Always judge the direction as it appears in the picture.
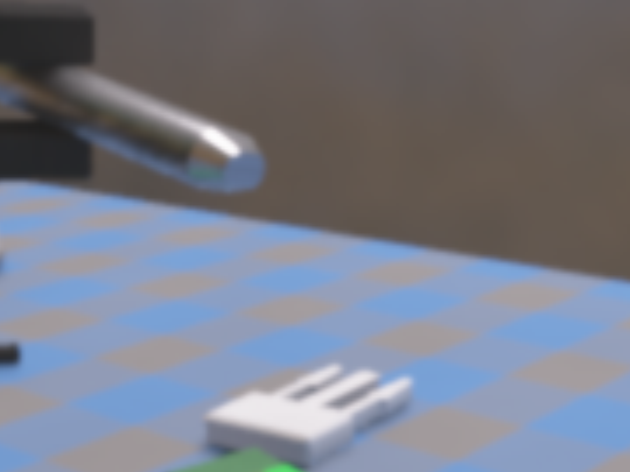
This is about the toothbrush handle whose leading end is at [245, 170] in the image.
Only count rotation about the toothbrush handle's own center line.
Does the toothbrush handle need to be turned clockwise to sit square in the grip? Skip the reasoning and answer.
no
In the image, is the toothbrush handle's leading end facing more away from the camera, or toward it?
toward
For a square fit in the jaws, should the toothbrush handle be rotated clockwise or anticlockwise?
anticlockwise
